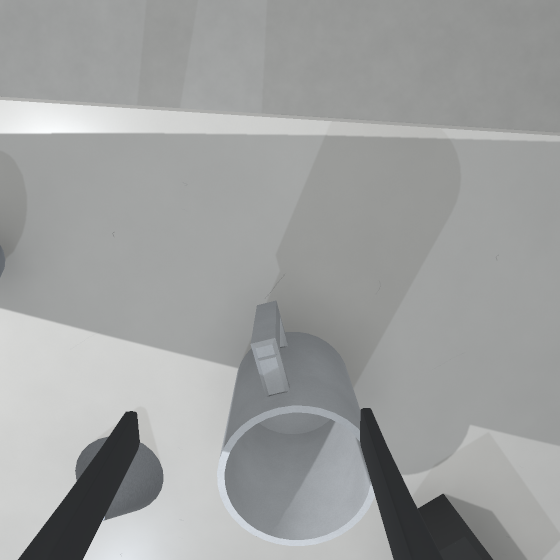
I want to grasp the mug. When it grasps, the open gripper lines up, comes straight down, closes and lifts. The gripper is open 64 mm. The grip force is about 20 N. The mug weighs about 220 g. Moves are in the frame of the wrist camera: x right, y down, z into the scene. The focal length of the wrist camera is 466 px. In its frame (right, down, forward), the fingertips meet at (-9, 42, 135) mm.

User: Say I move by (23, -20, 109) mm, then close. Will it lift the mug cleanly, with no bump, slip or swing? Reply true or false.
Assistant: true
